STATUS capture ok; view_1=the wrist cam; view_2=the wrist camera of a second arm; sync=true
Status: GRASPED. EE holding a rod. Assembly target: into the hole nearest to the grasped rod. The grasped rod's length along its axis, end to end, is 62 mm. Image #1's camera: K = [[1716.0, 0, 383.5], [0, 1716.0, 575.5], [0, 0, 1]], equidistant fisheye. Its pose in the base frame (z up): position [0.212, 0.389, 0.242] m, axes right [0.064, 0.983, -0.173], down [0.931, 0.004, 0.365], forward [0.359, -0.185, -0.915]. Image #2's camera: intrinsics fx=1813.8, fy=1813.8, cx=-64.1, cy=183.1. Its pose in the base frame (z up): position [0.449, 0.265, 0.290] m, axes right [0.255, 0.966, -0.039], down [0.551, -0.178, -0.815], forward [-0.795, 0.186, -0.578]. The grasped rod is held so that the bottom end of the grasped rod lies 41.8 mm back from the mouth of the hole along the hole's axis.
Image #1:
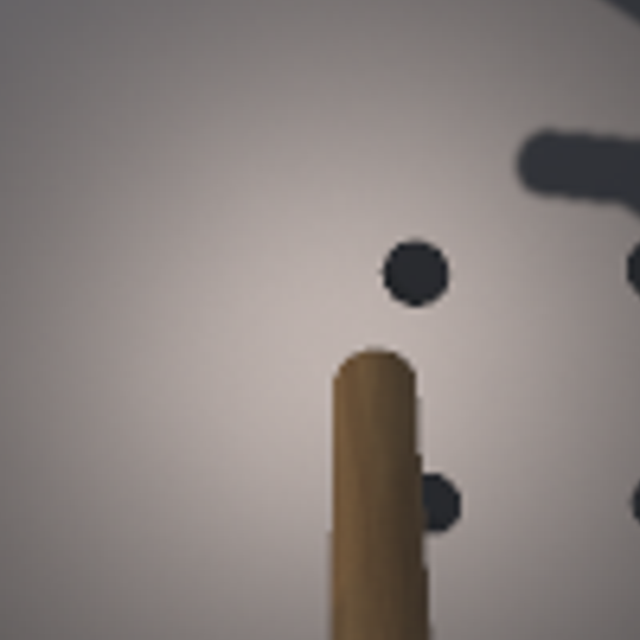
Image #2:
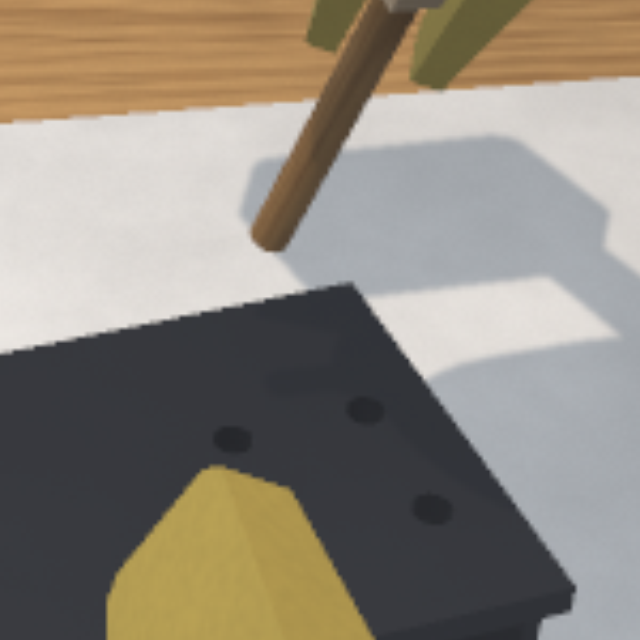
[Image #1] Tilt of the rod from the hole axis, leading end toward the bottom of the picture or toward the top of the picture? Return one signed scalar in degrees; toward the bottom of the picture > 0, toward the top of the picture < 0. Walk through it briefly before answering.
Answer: Leading end at (375, 384)
20 mm back along its center line: (378, 545)
If it were straight, that would be at (319, 465)
The difference has a component of 81.9 px toward the bottom of the picture
At about 14.52 px/mm, that's 81.9 / 14.52 = 5.6 mm
Its back end leans asin(5.6 / 20) = 16° that way, so its leading end points toward the top of the picture
=> -16
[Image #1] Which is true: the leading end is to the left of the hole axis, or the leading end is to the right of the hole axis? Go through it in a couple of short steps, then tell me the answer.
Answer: Leading end at (375, 384), hole at (415, 273)
Gap along the axis ≈ 41.8 mm
Pushed straight in, it lands at (451, 274)
Its miss has a component of 35.2 px to the right
Scale that way ≈ 10.07 px/mm
Offset = 35.2 / 10.07 = 3.5 mm
=> Right
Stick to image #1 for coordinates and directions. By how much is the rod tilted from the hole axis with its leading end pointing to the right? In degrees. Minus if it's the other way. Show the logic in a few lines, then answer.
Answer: Leading end at (375, 384)
20 mm back along its center line: (378, 545)
If it were straight, that would be at (319, 465)
The difference has a component of 54.7 px to the right
At about 15.14 px/mm, that's 54.7 / 15.14 = 3.6 mm
Its back end leans asin(3.6 / 20) = 10° that way, so its leading end points to the left
=> -10
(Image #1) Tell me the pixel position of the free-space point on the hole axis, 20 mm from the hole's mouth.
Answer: (380, 319)
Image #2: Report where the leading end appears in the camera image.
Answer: (269, 236)
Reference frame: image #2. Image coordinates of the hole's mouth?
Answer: (232, 439)
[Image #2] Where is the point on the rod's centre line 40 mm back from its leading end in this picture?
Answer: (365, 58)
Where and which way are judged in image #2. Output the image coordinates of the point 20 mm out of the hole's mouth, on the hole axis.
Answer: (239, 348)
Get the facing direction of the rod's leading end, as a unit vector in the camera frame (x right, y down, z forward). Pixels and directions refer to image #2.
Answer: [-0.19, 0.64, 0.75]
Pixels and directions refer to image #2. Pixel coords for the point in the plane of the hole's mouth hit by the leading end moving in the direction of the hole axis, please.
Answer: (252, 435)
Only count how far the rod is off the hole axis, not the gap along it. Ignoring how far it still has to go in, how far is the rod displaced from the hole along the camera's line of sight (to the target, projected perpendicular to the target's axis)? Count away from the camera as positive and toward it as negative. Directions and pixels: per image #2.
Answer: +1.4 mm
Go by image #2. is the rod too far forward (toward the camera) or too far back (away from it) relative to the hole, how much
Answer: too far back, 1.4 mm
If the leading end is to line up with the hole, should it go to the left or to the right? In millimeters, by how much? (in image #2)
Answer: Left, 3.2 mm
